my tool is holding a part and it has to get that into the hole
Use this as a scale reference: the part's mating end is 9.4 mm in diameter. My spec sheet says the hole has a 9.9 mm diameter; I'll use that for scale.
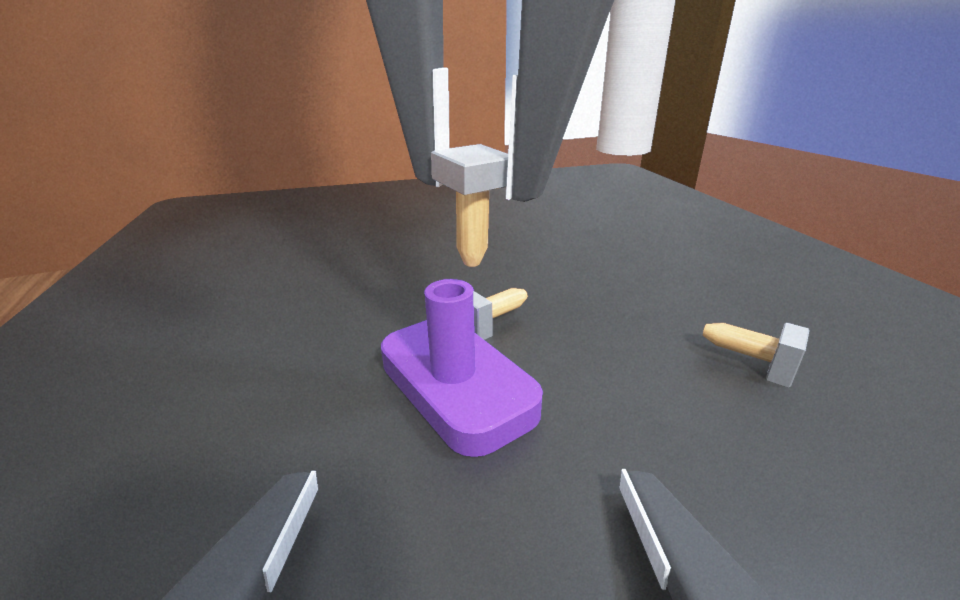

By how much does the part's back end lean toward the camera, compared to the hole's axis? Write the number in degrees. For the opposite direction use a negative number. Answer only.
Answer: 2.5
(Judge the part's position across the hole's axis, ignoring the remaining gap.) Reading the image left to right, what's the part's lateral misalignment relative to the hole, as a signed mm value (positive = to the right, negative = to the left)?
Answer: +7.5 mm
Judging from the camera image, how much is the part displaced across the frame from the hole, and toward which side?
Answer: 7.5 mm toward the right
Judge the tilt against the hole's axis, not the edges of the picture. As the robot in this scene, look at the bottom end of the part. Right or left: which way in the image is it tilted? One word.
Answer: left
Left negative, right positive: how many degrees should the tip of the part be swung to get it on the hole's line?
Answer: 2.0°
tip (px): (471,262)
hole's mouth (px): (448,289)
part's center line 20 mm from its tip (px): (472,200)
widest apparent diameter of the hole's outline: 31 px
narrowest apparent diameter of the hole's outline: 14 px
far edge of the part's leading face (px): (471,259)
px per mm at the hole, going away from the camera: 1.5
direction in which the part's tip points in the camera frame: [-0.02, 0.85, 0.52]
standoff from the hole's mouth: 0.0089 m
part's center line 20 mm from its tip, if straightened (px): (470,199)
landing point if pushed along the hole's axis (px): (472,288)
